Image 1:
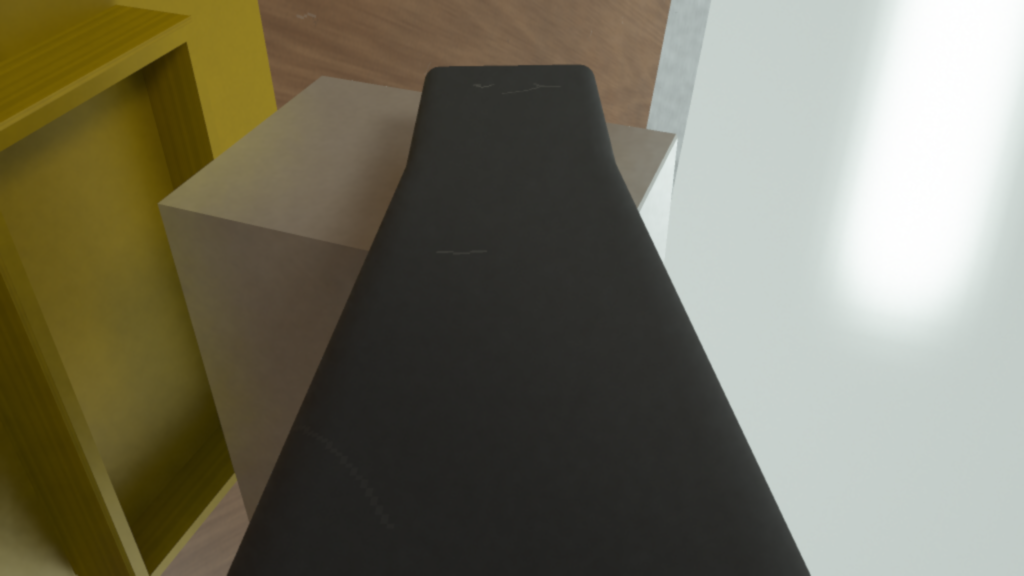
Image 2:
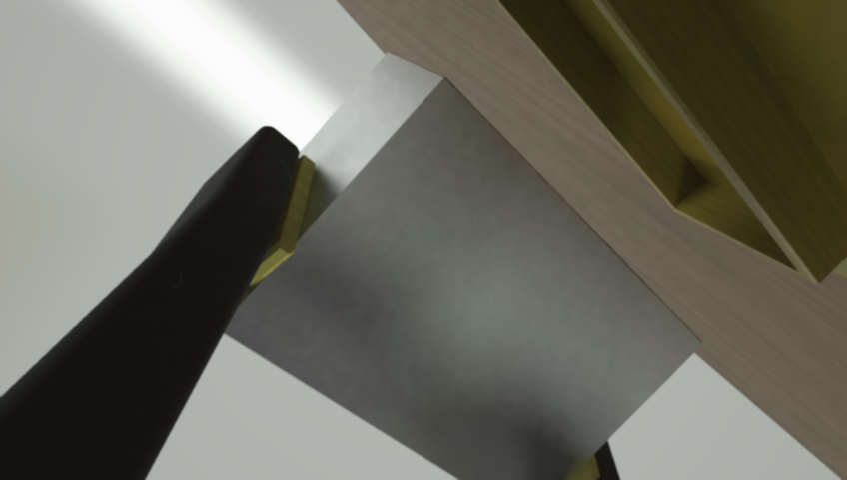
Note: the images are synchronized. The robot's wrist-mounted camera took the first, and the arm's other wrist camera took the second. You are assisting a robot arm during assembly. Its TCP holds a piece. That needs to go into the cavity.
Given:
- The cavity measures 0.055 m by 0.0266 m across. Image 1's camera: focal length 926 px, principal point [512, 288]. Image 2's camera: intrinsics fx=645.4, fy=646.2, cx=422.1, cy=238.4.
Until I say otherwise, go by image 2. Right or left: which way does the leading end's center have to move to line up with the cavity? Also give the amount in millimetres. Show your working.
Leading end at [547, 198], cavity at [633, 117]
Gap along the axis ≈ 15.4 mm
Pushed straight in, it lands at [626, 113]
Its miss has a component of 7.8 px left
Scale that way ≈ 7.5 px/mm
Offset = 7.8 / 7.5 = 1.0 mm
=> right, 1.0 mm
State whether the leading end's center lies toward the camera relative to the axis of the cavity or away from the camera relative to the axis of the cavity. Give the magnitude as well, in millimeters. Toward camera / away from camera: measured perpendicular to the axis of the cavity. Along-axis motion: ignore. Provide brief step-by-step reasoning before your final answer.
Image 2: leading end at [547, 198], cavity at [633, 117]
Image 1: leading end at [293, 358], cavity at [166, 327]
Let g be the gap along the axis, d the offset away from image 2's camera, and s the offset to the right in image 2
s ≈ -1.0 mm
In image 2 it looks 15.0 mm out along the axis: 0.97 g + 0.25 d = 15.0
In image 1 it looks -0.3 mm across the axis (down is positive): -0.99 d - 0.17 s = -0.3
Solving: g = 15.3 mm, d = 0.5 mm
=> away, 0.5 mm
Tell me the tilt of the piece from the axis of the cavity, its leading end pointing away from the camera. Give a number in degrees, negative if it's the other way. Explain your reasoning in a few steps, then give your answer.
If it were straight, the piece would be seen about 85° from end-on
It's seen about 85° from end-on
Its rear end leans 85 - 85 = 0°
=> 0
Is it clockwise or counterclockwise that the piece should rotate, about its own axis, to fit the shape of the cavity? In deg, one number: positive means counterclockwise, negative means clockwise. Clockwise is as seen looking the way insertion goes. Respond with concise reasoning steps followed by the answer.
Across its leading end, its midline runs from [412, 61] to [650, 302]
Matched to the cavity, that would run from [413, 61] to [650, 301]
So it's rolled about 0°
=> 0
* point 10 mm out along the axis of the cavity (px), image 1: [244, 348]
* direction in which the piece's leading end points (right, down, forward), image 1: [-0.93, -0.21, 0.29]
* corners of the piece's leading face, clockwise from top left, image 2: [388, 50], [445, 75], [703, 342], [607, 269]
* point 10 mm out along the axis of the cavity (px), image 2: [581, 173]
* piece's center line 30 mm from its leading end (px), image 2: [400, 355]
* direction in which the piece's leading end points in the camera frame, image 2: [0.67, -0.73, -0.09]
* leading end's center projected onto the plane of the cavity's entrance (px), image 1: [173, 326]
